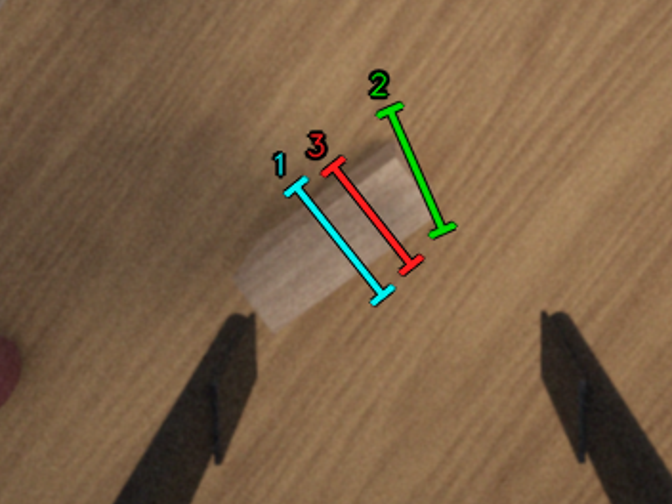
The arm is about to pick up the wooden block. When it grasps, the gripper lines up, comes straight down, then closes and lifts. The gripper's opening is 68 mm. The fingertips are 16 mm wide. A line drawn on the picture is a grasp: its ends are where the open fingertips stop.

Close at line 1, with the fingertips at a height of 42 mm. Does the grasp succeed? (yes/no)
yes
